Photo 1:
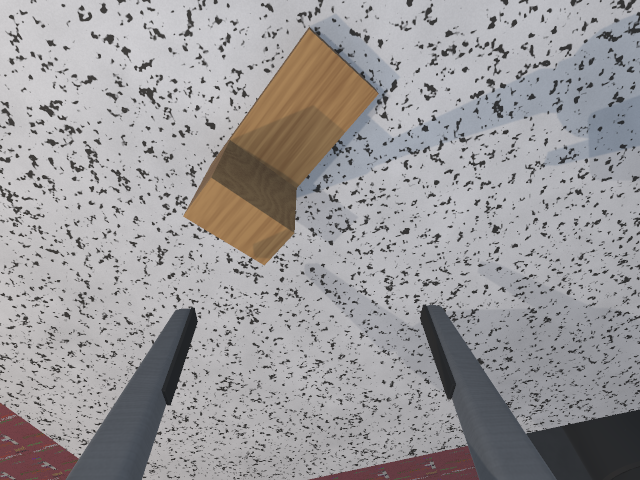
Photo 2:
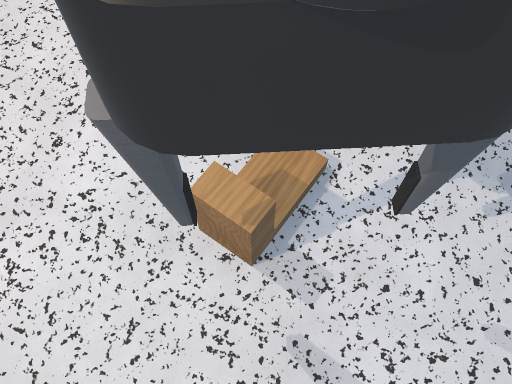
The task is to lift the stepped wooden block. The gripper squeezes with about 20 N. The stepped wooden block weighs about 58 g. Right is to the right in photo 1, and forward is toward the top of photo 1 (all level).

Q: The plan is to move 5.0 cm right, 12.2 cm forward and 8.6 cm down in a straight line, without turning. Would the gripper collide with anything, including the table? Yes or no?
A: Yes
